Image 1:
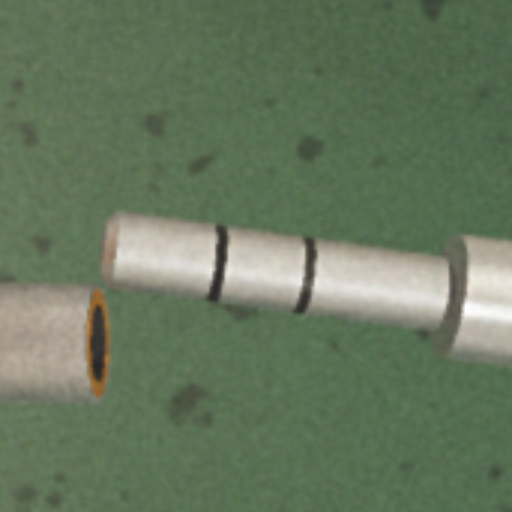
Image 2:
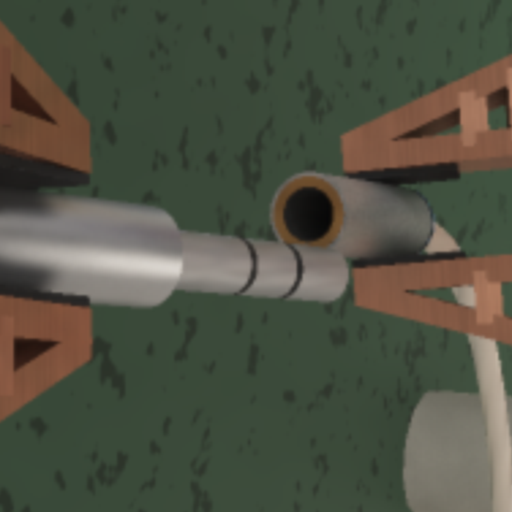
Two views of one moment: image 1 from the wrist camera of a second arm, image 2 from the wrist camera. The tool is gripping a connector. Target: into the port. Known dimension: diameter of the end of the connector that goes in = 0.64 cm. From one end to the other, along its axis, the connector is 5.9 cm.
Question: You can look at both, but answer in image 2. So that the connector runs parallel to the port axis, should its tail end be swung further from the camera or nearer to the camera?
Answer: Nearer

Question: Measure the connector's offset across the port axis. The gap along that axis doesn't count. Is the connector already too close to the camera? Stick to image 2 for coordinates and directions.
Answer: Yes

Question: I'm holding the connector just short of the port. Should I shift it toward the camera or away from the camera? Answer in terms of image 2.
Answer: I should shift it away from the camera.

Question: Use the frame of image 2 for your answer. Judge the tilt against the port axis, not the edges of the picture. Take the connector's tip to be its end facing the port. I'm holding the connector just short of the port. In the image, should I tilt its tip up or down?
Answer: Up

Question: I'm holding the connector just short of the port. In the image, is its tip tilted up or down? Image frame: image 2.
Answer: Down
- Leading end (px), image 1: (102,247)
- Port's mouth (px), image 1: (98,343)
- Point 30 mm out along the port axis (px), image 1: (455,345)
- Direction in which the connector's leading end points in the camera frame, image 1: [-0.98, -0.11, -0.19]
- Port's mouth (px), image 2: (308,214)
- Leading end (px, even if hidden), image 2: (332,275)
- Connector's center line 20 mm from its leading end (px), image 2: (214,263)
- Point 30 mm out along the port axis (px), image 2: (193,202)
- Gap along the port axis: 1 mm
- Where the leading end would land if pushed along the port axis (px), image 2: (335,275)
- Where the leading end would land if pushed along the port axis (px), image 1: (92,247)
